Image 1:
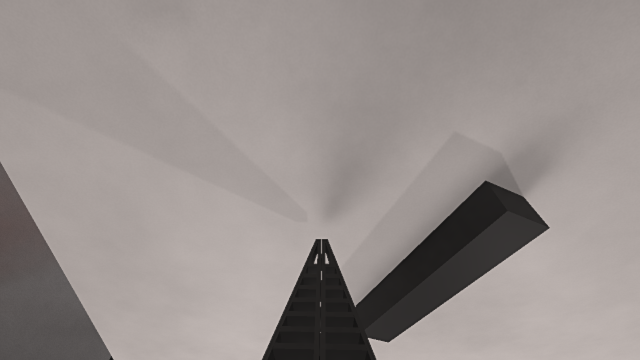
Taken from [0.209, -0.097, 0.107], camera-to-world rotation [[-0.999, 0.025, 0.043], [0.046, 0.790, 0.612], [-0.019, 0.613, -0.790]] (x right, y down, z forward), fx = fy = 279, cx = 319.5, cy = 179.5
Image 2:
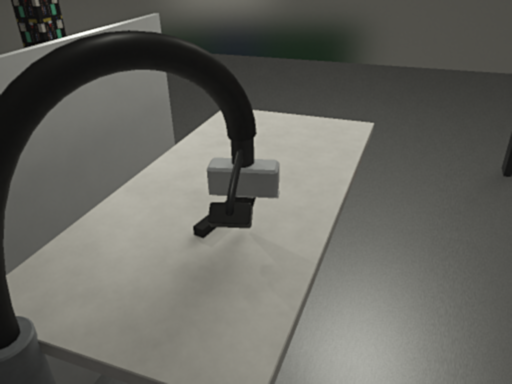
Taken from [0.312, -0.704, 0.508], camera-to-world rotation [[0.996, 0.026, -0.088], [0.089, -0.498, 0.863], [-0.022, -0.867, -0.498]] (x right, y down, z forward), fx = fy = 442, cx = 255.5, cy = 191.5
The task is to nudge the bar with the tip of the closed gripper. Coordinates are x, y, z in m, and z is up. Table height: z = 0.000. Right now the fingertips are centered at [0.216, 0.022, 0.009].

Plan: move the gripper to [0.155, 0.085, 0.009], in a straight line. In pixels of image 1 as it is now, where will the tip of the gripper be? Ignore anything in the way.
[417, 303]

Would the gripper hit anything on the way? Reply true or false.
true
